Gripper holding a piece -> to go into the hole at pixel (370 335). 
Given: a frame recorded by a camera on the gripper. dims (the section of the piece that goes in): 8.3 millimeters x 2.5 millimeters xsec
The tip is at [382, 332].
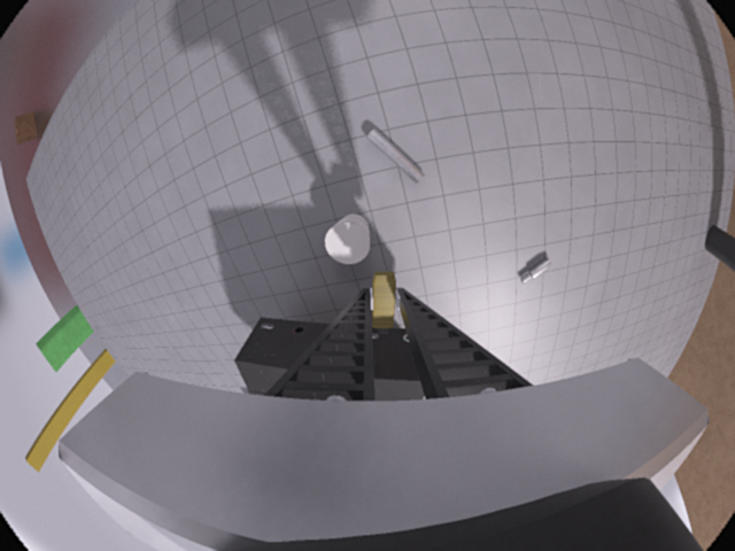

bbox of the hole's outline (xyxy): [365, 334, 376, 337]
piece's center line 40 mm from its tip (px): [384, 285]
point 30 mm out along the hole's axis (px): [371, 303]
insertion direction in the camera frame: [0.00, 0.87, 0.50]
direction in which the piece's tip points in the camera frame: [0.01, 0.85, 0.53]
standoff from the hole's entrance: 8.8 mm
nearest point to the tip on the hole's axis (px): [370, 327]
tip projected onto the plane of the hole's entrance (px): [382, 341]
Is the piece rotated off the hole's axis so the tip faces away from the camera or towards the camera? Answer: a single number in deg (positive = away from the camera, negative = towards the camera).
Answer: 2
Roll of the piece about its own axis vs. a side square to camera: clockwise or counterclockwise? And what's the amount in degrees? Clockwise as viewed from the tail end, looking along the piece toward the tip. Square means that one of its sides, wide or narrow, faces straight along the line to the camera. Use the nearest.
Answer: Can't tell exactly from this view: probably between 27° clockwise and 9° counterclockwise. I'd look again from closer, or from another side.
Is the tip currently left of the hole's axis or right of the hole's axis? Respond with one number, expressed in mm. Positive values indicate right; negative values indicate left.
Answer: 8.2
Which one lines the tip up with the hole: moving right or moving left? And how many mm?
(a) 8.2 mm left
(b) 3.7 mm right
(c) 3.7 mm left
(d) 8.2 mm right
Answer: a
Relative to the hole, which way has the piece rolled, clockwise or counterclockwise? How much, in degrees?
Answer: Unclear from this view: probably between 25° clockwise and 11° counterclockwise. A closer look or another angle would help.
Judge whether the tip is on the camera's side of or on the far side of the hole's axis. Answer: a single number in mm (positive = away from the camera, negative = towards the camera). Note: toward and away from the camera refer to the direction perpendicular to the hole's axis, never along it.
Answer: -6.1
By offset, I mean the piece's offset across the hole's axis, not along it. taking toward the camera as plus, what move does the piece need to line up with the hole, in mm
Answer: -6.1 mm
